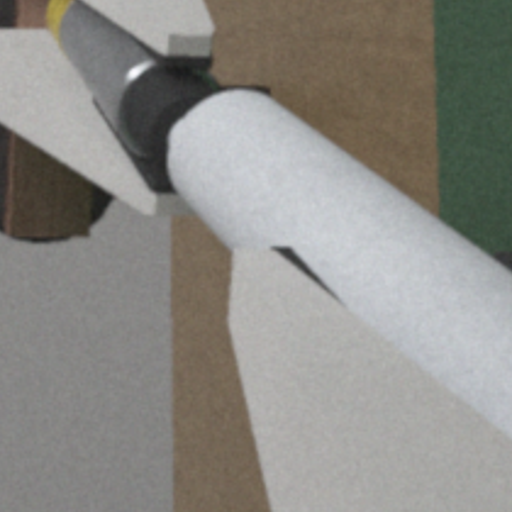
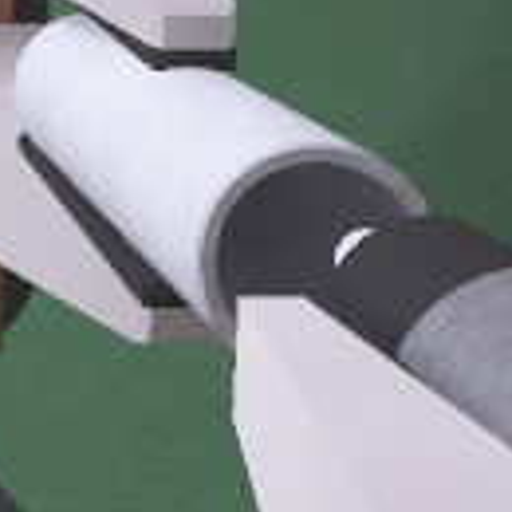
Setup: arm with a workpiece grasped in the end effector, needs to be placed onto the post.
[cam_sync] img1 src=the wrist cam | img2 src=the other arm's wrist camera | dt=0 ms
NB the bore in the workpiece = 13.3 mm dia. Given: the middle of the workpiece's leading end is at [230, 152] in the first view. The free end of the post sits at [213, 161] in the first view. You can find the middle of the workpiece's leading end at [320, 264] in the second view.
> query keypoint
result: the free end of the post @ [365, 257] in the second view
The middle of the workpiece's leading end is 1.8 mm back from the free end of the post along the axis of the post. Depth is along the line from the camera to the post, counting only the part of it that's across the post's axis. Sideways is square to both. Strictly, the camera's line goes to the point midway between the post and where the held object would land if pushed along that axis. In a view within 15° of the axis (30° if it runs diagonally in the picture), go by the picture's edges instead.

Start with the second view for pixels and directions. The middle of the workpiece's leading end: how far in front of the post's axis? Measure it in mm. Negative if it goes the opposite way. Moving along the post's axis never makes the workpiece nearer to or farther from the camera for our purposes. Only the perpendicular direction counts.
+0.6

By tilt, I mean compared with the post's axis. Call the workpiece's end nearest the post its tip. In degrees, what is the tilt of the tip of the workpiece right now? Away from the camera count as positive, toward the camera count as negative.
-7°

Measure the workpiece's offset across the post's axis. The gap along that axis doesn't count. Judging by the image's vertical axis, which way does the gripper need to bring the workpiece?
Up

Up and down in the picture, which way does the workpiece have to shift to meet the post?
Up
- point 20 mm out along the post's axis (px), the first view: [286, 246]
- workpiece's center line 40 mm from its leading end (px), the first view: [497, 390]
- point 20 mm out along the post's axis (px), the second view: [234, 139]
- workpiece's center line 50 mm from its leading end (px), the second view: [98, 95]
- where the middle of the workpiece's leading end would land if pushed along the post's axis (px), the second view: [333, 277]
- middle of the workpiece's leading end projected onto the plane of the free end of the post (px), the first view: [225, 145]
